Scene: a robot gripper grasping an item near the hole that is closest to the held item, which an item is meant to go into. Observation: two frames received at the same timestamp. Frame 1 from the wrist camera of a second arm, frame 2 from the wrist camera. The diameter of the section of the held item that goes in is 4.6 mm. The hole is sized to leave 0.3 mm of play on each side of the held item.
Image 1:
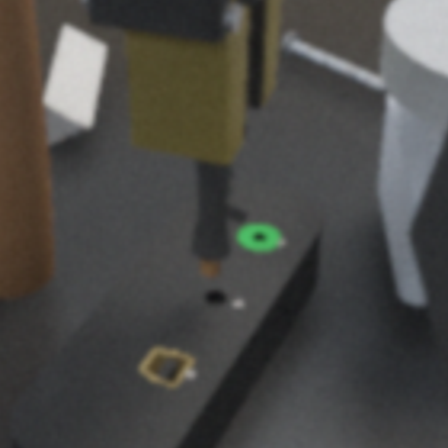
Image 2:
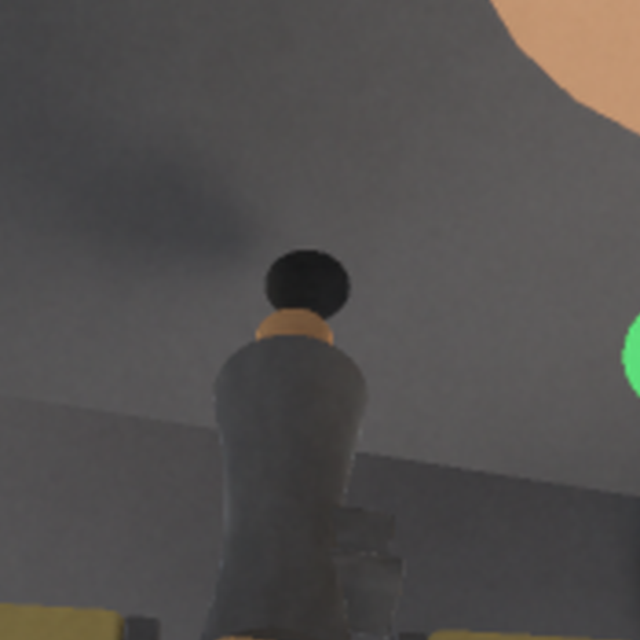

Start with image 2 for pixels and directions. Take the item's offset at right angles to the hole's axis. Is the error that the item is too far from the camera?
No
